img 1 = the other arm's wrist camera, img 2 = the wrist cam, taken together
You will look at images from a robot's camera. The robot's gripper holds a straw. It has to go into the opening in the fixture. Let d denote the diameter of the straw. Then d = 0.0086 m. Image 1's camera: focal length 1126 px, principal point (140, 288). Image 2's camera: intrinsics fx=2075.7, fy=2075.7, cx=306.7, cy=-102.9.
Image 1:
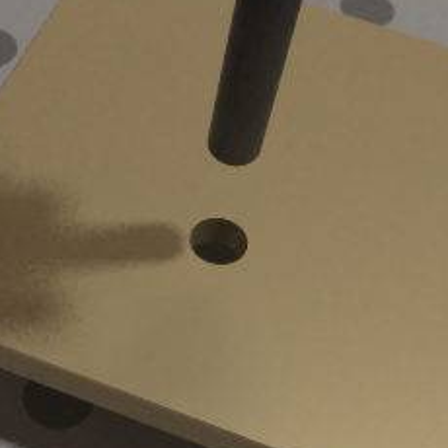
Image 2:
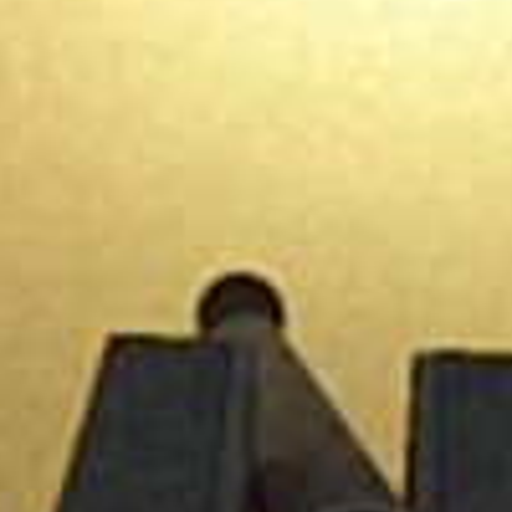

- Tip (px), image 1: (234, 143)
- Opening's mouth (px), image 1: (218, 241)
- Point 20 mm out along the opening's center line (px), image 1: (233, 167)
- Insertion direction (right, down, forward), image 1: [-0.07, 0.57, 0.82]
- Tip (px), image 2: (247, 357)
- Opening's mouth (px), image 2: (240, 317)
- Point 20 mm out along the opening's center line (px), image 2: (230, 335)
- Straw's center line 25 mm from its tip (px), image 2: (264, 391)
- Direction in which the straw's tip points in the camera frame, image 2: [-0.09, 0.10, 0.99]
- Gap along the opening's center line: 28.3 mm
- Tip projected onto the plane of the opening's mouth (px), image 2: (259, 329)
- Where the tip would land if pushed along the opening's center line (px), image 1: (212, 251)

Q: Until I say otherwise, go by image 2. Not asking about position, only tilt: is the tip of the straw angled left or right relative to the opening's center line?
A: Left

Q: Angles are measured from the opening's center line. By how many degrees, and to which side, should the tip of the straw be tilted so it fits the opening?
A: 6° to the right

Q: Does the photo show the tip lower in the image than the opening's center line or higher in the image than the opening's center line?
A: Lower

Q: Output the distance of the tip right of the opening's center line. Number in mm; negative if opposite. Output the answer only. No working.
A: 2.2

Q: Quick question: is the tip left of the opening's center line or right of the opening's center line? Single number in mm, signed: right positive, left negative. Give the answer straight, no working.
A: 2.2
